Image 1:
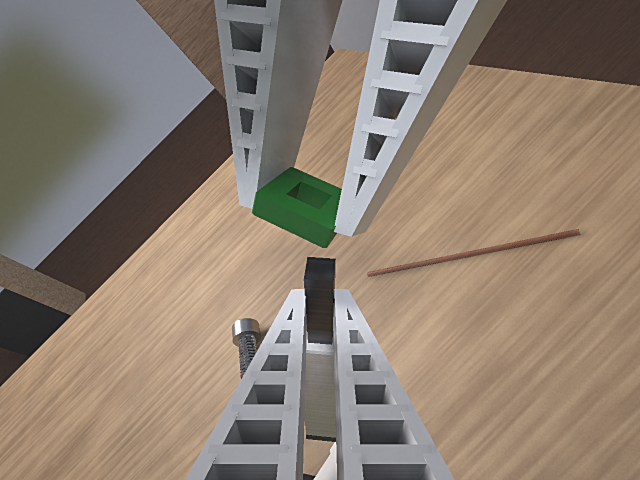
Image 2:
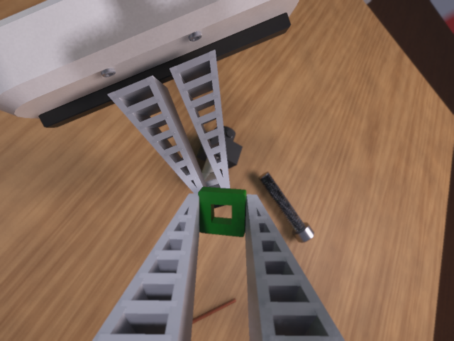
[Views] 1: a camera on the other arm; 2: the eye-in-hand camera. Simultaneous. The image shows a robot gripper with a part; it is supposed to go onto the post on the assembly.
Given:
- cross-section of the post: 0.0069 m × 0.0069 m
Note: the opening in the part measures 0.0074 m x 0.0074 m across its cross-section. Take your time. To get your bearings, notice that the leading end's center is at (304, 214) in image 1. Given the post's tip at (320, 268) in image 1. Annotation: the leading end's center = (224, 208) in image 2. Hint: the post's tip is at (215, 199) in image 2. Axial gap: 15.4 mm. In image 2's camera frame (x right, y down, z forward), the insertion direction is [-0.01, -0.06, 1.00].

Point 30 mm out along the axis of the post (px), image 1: (318, 159)
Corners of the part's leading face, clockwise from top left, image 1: (249, 214), (286, 184), (351, 214), (325, 250)
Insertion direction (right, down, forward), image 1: [0.01, 0.70, 0.71]
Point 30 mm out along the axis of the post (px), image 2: (212, 216)
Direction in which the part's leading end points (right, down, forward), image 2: [0.20, -0.30, 0.94]
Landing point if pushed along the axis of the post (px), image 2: (224, 201)
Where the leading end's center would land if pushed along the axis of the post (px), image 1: (306, 262)

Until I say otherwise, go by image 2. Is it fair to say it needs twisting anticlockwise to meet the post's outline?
Yes

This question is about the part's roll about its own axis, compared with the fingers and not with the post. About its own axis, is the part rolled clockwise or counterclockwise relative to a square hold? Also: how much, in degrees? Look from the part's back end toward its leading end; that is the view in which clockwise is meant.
Counterclockwise, 2°

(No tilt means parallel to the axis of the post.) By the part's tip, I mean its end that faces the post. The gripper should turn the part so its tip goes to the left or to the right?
So the tip goes to the left.

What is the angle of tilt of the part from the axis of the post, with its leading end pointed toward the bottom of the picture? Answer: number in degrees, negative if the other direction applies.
-14

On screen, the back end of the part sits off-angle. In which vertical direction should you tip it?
Up

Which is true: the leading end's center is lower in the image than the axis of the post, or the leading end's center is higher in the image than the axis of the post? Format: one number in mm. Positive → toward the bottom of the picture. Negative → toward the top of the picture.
1

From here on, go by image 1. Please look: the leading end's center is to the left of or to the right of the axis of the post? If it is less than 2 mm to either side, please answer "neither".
Left
